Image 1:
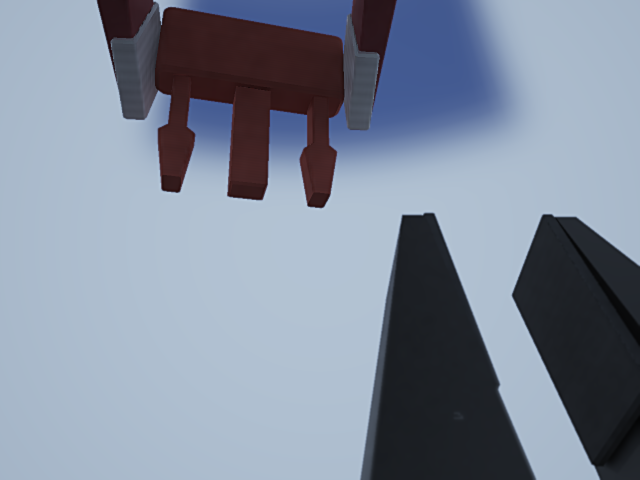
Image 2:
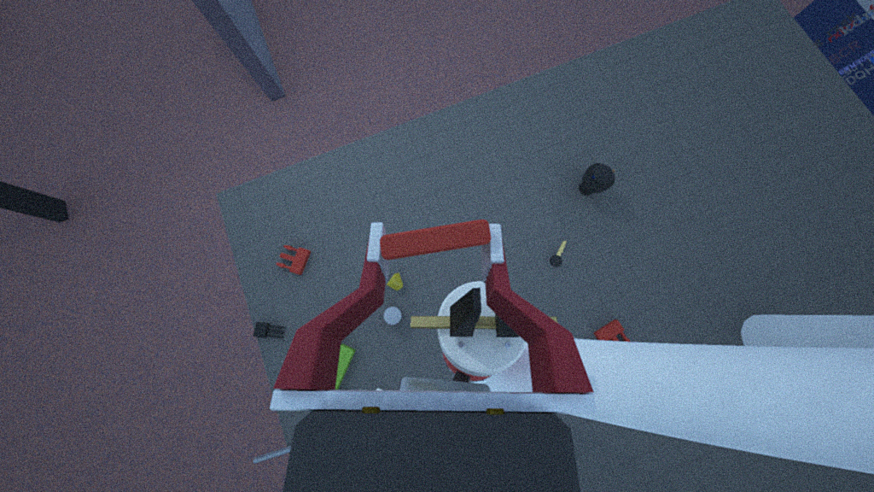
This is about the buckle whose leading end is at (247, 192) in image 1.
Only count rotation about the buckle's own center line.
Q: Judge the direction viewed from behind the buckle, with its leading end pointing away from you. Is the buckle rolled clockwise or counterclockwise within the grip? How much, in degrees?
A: Counterclockwise, 10 deg
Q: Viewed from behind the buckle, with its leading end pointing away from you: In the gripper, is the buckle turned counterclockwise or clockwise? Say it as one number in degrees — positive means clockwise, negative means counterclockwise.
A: -10
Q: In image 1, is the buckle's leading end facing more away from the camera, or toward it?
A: Toward
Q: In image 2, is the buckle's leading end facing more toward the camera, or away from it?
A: Away
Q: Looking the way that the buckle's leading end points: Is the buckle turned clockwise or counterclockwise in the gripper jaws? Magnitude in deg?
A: Counterclockwise, 10 deg
